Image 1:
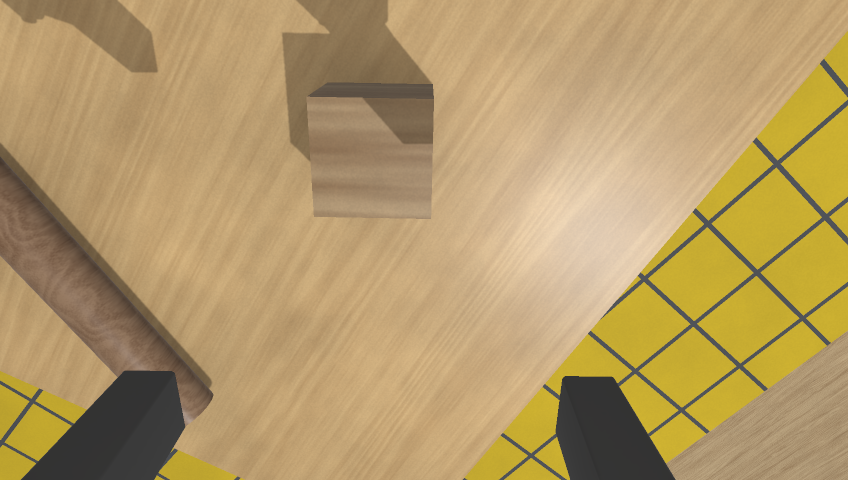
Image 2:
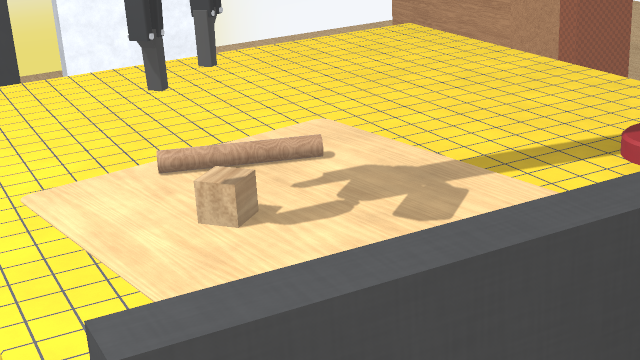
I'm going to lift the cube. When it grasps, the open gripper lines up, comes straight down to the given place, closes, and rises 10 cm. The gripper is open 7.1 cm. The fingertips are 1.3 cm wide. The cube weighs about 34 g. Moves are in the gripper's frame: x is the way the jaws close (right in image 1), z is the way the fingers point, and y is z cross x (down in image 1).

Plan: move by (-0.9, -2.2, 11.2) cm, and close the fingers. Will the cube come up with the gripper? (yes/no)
yes

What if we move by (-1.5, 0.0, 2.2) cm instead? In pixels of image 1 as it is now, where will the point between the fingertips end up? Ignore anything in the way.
(313, 336)

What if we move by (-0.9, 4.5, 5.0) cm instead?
(358, 414)

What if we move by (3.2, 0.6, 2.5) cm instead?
(519, 358)

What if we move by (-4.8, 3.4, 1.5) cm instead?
(177, 474)
